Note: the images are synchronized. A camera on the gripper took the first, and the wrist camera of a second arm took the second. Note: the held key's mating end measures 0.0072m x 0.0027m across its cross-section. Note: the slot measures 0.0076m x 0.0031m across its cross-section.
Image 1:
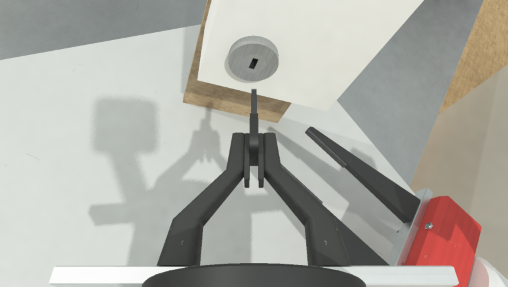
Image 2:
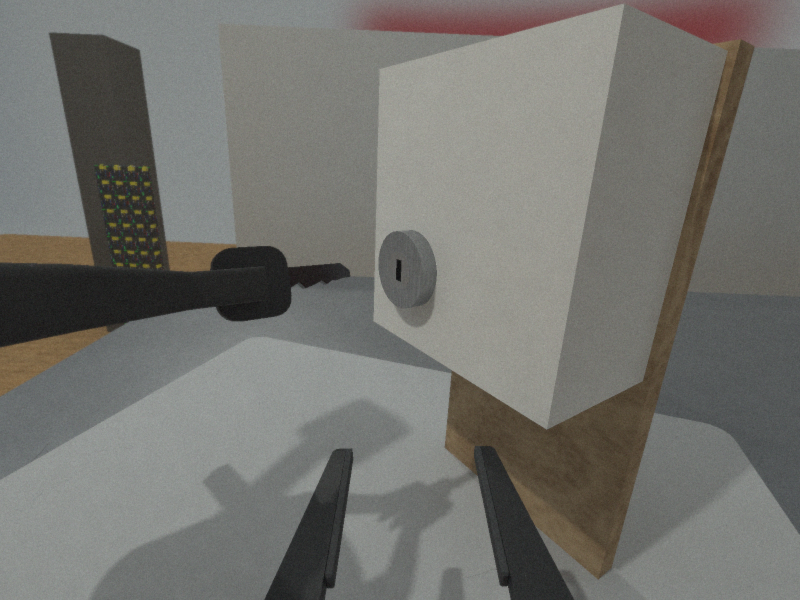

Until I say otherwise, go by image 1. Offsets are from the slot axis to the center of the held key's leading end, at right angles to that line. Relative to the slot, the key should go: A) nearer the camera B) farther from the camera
B

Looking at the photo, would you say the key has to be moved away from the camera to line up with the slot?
Yes

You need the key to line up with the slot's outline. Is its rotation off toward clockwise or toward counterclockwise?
It's off toward counterclockwise.

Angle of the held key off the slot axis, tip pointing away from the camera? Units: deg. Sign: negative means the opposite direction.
1
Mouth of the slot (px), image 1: [253, 63]
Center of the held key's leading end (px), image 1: [254, 90]
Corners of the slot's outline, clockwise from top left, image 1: [253, 57], [258, 59], [253, 69], [248, 67]
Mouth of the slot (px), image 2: [398, 270]
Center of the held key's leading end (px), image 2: [348, 273]
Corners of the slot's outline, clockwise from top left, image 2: [396, 258], [401, 260], [400, 281], [395, 279]
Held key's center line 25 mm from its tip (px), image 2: [271, 281]
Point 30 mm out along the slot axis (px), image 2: [319, 280]
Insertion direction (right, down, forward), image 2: [0.82, -0.15, 0.55]
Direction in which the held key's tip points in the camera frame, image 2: [0.82, -0.13, 0.56]
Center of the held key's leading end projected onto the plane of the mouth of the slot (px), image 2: [399, 267]
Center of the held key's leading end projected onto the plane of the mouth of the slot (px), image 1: [254, 62]
